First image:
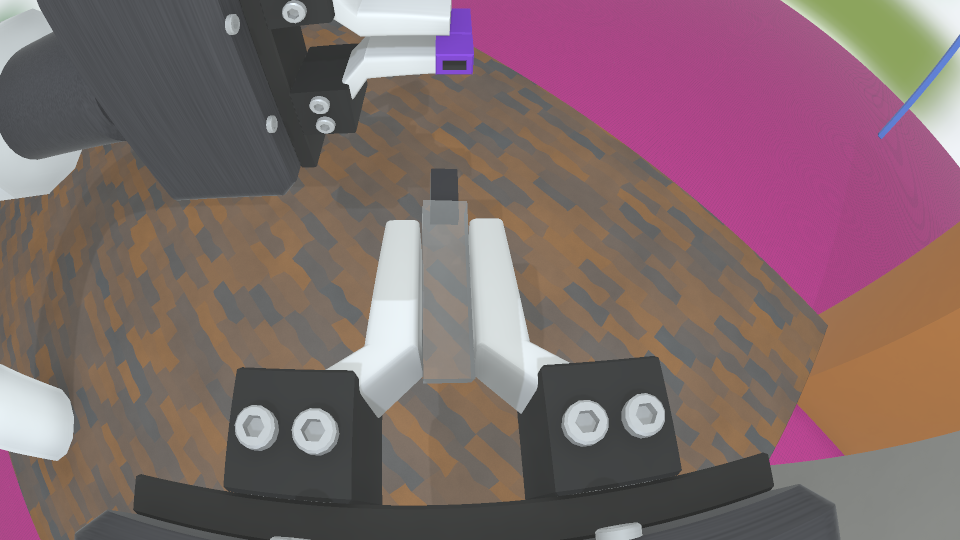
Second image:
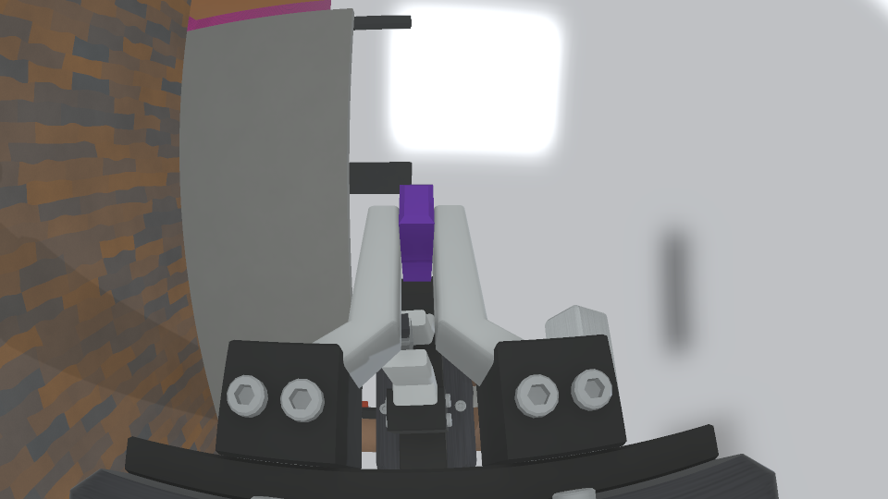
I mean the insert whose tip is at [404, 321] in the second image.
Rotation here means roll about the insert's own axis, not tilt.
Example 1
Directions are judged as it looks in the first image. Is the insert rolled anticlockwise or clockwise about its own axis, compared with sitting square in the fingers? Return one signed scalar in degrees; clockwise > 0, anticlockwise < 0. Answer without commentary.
5
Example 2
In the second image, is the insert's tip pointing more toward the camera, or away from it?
toward
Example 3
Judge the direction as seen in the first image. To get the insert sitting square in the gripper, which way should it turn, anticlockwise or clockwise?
anticlockwise
